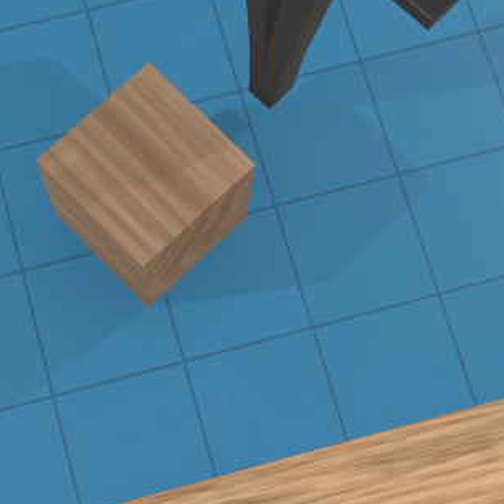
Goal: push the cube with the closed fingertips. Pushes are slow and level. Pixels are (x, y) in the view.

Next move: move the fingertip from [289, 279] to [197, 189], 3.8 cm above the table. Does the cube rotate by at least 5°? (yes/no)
yes
